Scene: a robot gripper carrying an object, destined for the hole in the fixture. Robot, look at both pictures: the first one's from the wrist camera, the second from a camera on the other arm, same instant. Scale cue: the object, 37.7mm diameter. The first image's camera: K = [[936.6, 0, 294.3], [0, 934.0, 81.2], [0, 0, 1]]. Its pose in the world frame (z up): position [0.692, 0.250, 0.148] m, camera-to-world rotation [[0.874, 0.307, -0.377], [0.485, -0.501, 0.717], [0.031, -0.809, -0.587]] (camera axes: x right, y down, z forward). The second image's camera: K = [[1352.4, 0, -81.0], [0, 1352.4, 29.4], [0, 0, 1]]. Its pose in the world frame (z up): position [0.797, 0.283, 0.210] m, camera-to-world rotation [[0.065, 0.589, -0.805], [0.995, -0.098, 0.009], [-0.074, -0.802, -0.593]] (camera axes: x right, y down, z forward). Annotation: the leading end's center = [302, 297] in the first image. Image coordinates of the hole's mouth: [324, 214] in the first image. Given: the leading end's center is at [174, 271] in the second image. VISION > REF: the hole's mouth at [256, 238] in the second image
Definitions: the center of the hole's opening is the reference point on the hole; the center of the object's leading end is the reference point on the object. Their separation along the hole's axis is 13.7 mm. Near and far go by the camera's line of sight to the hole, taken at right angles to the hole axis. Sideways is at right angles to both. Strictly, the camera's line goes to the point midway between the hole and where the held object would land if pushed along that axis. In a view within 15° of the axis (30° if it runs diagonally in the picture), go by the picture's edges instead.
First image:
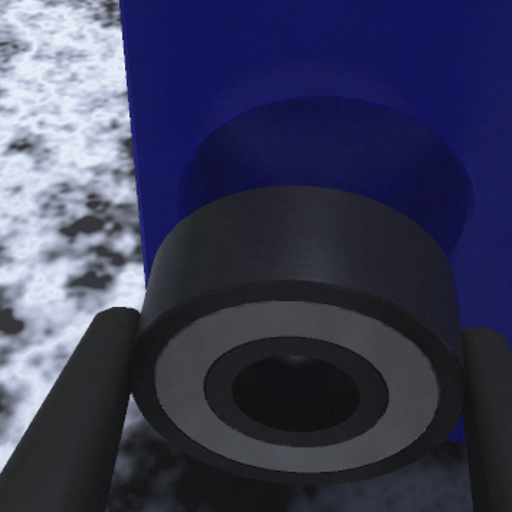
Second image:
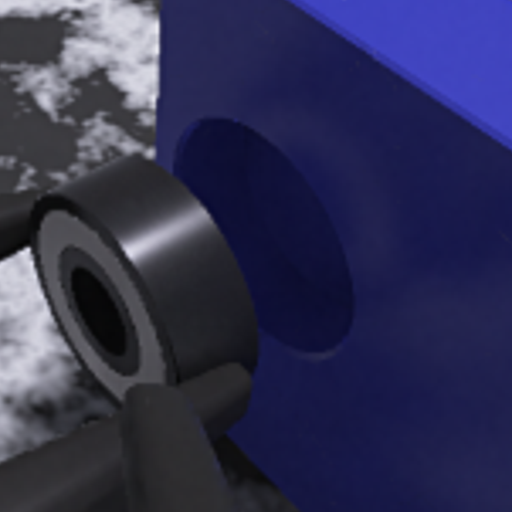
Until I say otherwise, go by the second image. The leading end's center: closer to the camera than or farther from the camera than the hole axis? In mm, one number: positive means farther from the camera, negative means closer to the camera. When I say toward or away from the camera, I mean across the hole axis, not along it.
2.3
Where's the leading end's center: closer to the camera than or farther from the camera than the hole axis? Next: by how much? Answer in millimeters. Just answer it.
farther, 2.3 mm
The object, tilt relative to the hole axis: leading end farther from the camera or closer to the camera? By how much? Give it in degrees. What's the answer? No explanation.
closer, 1 degree
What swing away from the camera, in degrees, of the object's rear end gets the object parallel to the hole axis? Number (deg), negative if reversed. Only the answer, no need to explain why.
-1
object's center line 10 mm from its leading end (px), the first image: [297, 365]
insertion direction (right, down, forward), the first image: [0.05, -0.59, 0.81]
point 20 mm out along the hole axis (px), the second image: [151, 293]
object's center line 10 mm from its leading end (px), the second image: [120, 299]
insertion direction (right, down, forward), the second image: [0.86, -0.35, 0.37]
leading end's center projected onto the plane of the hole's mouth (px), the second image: [245, 234]
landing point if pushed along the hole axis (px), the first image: [306, 219]
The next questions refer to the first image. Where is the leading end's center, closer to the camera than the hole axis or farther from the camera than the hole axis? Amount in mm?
farther, 1.1 mm
